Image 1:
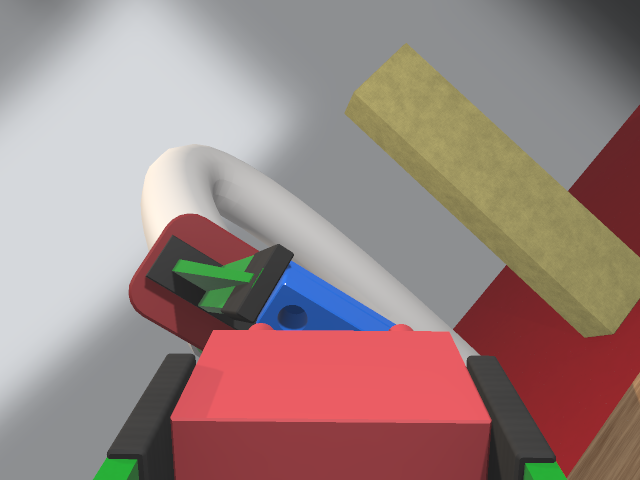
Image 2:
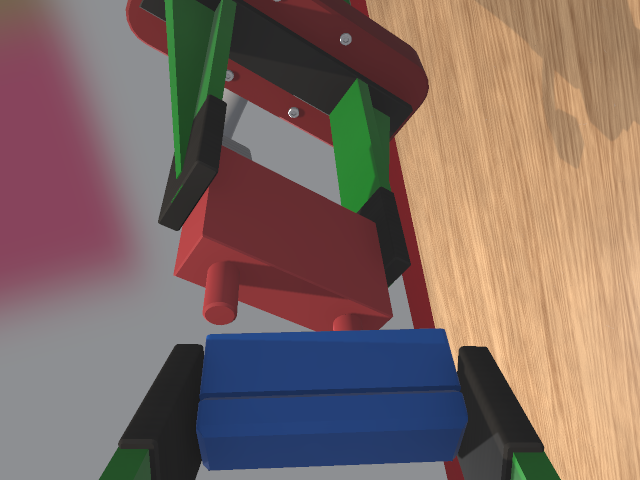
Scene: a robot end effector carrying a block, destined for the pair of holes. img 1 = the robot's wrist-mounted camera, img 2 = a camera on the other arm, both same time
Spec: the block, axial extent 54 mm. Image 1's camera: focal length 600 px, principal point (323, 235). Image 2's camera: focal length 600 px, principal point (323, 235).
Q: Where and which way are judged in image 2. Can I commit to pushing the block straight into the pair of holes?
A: No. Roll the block 32 deg clockwise, as seen from its rear end. Shift the block 8.4 mm right and 3.4 mm to the near side. Then push it straight in.
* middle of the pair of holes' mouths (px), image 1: (348, 352)
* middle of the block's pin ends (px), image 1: (330, 336)
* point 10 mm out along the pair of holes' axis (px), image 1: (349, 368)
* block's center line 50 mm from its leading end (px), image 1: (330, 444)
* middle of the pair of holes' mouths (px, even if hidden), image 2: (326, 352)
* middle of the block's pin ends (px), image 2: (289, 341)
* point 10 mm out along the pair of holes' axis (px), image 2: (323, 318)
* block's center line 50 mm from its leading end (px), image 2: (286, 210)
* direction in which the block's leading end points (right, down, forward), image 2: [0.06, 0.65, -0.75]
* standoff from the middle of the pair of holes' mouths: 6.3 mm
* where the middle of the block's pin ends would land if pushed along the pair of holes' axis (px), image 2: (289, 363)
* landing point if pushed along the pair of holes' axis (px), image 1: (330, 327)
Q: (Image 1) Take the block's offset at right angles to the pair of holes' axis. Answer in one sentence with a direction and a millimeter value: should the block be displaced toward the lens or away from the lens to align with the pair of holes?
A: It should be displaced 7.8 mm away from the lens.
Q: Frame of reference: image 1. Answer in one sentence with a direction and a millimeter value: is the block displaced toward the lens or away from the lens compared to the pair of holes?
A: It is displaced 7.8 mm toward the lens.
